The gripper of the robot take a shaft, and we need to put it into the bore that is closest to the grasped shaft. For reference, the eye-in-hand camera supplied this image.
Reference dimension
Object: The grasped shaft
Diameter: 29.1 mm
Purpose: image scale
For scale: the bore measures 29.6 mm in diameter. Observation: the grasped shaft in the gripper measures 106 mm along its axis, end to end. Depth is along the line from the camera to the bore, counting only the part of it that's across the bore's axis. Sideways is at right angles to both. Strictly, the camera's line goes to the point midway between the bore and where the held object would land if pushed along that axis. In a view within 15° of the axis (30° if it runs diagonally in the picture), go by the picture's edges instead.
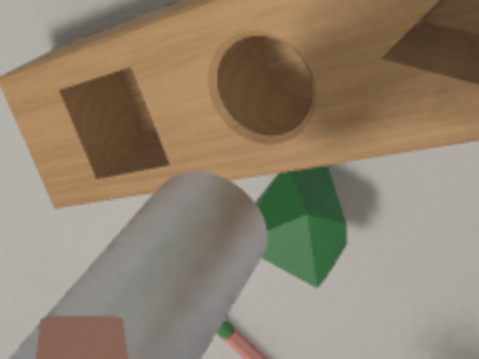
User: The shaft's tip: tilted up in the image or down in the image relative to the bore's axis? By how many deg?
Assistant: Up, 7 degrees

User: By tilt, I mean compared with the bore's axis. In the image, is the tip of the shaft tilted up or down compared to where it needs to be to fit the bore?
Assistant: up

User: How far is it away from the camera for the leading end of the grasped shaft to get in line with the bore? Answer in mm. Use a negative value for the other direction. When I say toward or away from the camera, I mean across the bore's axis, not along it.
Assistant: 1.0

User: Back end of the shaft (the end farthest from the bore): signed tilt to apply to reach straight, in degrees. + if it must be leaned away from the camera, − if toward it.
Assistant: 7°

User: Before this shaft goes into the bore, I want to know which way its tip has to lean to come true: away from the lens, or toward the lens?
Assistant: Toward the lens

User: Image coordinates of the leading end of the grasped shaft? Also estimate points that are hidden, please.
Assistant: [209, 223]

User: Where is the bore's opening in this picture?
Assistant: [259, 89]

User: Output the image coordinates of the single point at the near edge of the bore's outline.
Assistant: [295, 58]

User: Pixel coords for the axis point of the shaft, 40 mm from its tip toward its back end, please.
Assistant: [137, 321]

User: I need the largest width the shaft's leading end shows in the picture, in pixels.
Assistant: 108 px

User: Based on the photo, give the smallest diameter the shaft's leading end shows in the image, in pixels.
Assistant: 85 px

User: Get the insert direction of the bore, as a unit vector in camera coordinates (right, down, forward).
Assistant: [0.63, -0.45, 0.64]

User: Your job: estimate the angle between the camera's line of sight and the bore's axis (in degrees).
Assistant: 34 degrees

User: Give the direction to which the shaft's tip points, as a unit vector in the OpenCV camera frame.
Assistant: [0.49, -0.49, 0.72]

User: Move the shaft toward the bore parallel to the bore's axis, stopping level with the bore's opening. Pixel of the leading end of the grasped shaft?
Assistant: [305, 138]
